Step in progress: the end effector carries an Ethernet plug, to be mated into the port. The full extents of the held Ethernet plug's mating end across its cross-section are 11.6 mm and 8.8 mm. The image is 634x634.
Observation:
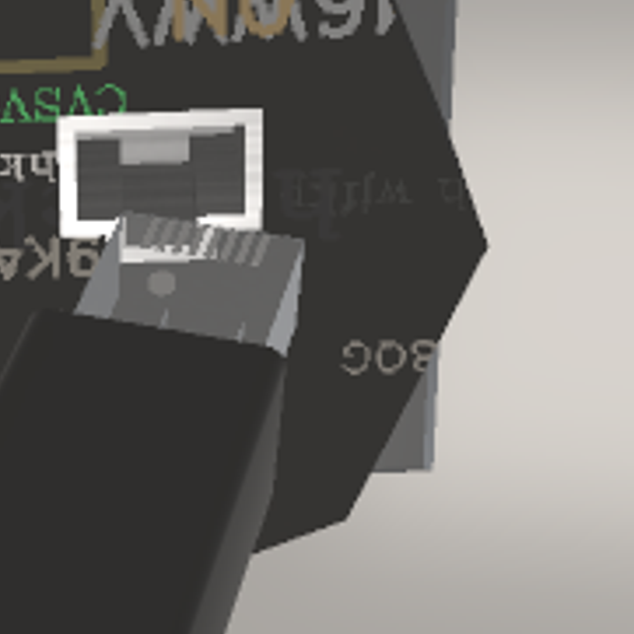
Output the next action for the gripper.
Tilt the Ethernet plug's tail end 16° right and 6° closer to the camera, pivoting on its tip. Roll it 4° counterclockwise, as seen from its tail end. Shift the Ethernet plug 2.7 mm left and 1.0 mm farther from the camera. Then slide it straight in.
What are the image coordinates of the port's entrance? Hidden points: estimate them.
(160, 173)
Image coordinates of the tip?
(210, 266)
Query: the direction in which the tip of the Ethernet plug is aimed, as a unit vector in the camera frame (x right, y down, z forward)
[0.33, -0.60, 0.73]
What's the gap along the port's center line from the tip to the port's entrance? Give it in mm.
18.0 mm
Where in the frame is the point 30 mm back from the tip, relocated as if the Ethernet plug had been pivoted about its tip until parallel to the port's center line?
(237, 511)
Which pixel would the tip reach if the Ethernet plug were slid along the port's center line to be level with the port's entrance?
(197, 155)
